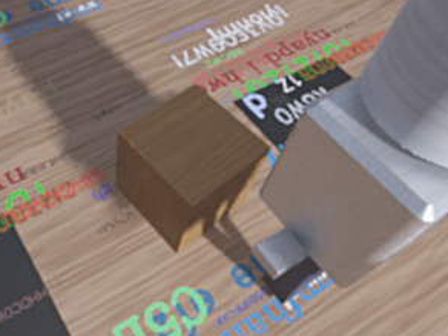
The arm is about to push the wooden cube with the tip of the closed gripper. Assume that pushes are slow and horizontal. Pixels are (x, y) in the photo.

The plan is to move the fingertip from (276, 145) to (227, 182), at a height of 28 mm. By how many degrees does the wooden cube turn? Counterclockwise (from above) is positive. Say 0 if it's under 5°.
-23

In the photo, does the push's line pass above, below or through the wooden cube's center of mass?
Below it

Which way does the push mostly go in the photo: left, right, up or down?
left
